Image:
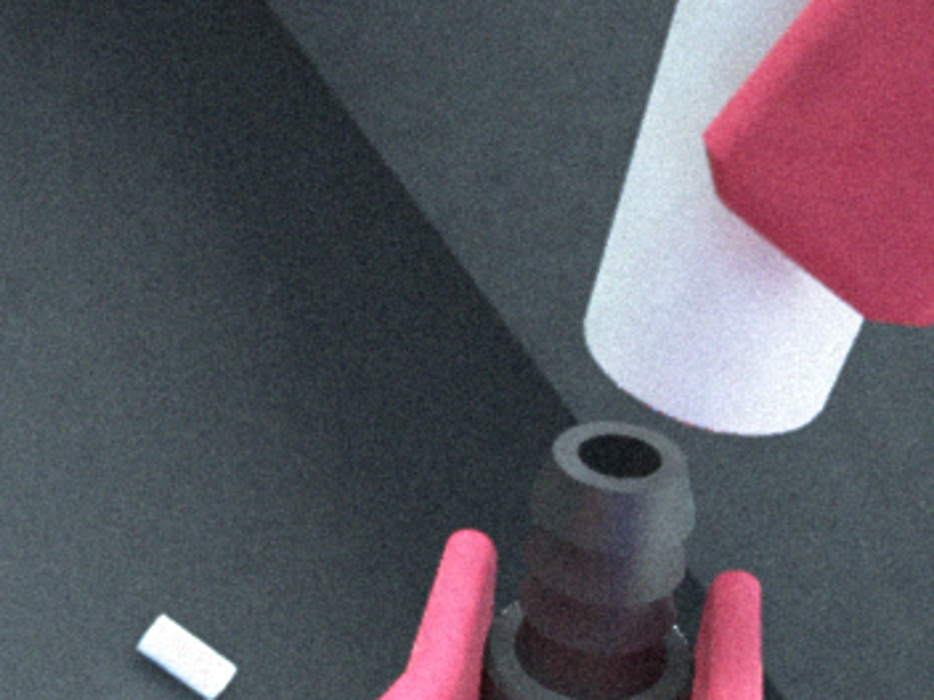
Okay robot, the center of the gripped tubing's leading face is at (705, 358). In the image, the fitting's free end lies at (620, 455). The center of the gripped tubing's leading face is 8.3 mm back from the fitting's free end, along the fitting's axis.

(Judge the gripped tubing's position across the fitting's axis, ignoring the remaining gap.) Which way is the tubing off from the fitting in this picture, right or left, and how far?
Right, 4.8 mm

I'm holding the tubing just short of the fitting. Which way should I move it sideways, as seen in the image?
Left.

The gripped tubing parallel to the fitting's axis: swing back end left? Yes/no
yes

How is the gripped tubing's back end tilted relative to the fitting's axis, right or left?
right

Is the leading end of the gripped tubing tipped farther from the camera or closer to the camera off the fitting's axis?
farther

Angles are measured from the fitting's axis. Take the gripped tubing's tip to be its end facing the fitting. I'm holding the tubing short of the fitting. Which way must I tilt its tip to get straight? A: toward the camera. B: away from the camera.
A
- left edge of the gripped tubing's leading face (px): (584, 322)
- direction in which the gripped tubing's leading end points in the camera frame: [-0.24, 0.71, 0.66]
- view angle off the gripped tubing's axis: 60°
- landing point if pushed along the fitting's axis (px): (685, 460)
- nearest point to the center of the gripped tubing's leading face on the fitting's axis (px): (635, 353)
